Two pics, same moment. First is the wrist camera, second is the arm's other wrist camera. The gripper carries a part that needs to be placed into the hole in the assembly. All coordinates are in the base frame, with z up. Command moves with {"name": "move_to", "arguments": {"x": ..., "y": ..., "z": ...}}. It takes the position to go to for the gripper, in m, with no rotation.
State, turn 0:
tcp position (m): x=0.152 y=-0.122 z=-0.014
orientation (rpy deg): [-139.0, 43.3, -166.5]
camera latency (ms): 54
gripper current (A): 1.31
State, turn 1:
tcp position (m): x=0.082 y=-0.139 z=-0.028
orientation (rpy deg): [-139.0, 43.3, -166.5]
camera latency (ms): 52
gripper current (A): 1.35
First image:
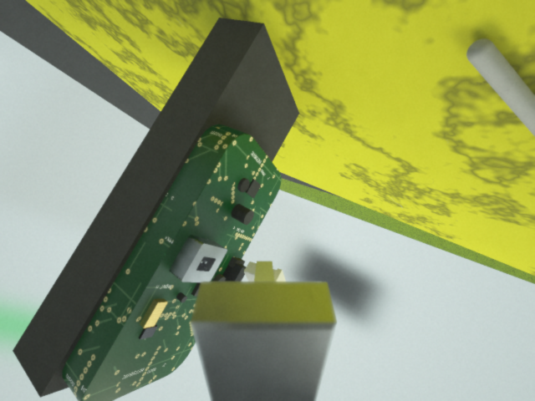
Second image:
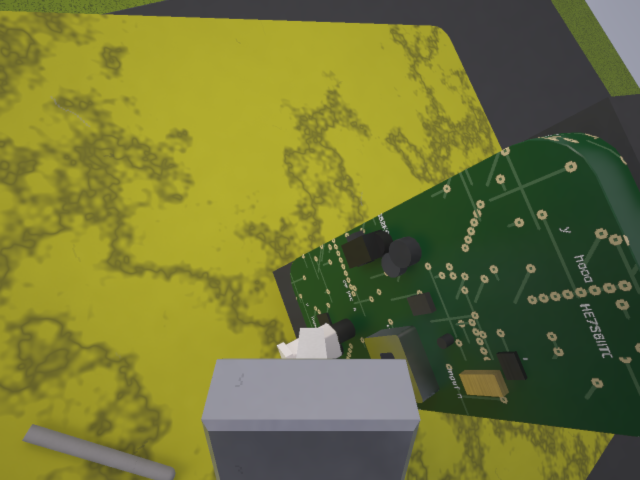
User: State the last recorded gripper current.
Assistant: 1.35 A
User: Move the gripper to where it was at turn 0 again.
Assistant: {"name": "move_to", "arguments": {"x": 0.152, "y": -0.122, "z": -0.014}}
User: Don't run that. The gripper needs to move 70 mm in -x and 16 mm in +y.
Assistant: {"name": "move_to", "arguments": {"x": 0.012, "y": -0.123, "z": -0.028}}
